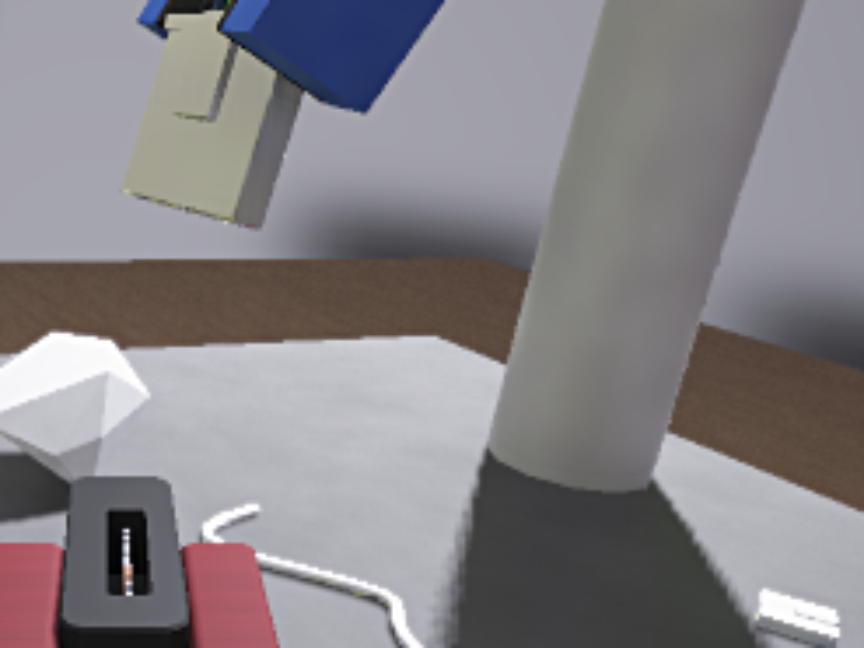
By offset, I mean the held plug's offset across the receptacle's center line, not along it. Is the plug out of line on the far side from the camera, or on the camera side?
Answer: On the far side from the camera, 4.7 mm.
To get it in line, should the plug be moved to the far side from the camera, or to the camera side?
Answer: To the camera side, 4.7 mm.
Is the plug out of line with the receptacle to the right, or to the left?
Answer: right
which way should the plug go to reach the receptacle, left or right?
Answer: left
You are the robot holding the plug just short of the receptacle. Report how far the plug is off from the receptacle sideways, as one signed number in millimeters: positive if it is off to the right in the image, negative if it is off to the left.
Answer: +7.0 mm
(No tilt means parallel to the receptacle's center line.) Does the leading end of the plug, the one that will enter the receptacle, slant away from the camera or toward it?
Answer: toward
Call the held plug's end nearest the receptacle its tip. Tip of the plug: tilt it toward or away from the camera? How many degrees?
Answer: Away, 10°
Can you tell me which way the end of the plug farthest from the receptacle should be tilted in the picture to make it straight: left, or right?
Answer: Left
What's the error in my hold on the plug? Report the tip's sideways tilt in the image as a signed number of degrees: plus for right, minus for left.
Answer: -17°
